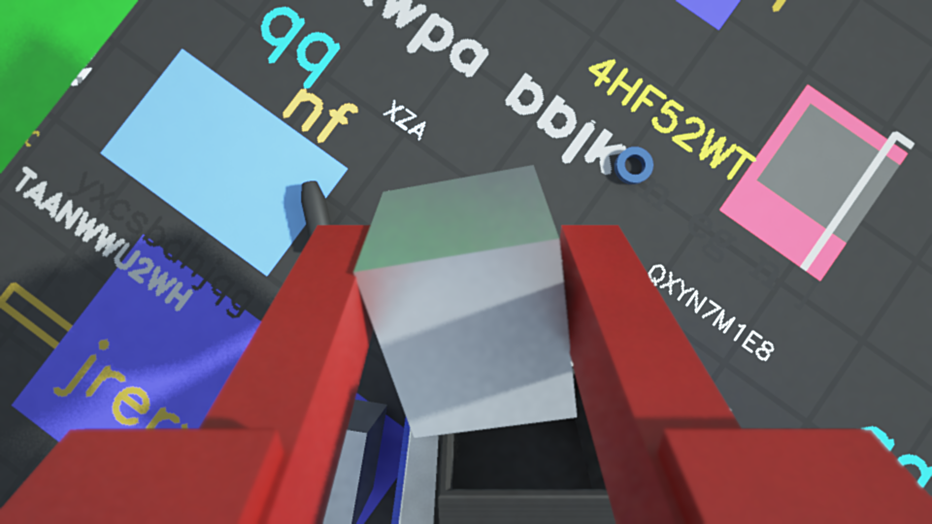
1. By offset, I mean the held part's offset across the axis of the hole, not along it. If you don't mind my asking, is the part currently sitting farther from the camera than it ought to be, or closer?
farther
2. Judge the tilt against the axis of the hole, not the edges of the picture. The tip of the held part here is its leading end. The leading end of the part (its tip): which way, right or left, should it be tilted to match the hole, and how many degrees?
Left, 10.6°
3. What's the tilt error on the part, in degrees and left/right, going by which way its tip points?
10.6° right
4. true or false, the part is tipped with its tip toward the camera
false
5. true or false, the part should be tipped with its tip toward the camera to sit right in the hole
true
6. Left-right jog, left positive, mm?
-9.1 mm
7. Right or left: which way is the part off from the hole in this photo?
It's off to the left.
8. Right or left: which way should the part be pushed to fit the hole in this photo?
It should be pushed to the right.
